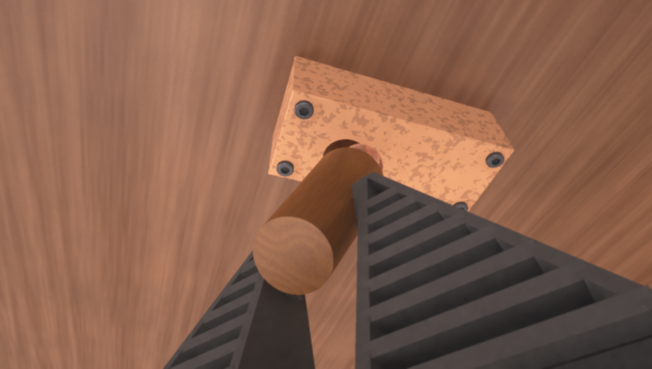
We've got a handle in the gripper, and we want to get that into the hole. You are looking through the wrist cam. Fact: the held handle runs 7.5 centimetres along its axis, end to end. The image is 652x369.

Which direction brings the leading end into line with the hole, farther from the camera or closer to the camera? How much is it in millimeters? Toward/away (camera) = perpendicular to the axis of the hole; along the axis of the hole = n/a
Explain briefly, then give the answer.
Leading end at (361, 165), hole at (344, 157)
Gap along the axis ≈ 10.5 mm
Pushed straight in, it lands at (358, 148)
Its miss has a component of 7.1 px closer to the camera
Scale that way ≈ 2.16 px/mm
Offset = 7.1 / 2.16 = 3.3 mm
=> Farther, 3.3 mm
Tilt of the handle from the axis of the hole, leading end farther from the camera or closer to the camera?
Farther
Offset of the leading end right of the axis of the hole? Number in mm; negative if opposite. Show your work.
Leading end at (361, 165), hole at (344, 157)
Gap along the axis ≈ 10.5 mm
Pushed straight in, it lands at (358, 148)
Its miss has a component of 15.2 px right
Scale that way ≈ 2.69 px/mm
Offset = 15.2 / 2.69 = 5.7 mm
=> 5.7
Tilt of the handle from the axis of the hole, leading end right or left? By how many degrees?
Right, 12 degrees
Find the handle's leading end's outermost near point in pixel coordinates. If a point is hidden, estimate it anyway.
(361, 145)
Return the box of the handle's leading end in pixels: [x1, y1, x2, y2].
[341, 145, 382, 185]
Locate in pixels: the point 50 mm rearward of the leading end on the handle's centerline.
(325, 212)
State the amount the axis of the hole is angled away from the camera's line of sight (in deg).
37 degrees
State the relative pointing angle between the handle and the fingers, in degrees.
29 degrees
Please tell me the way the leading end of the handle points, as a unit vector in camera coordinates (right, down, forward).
[0.25, -0.26, 0.93]
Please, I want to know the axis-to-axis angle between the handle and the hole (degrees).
29 degrees
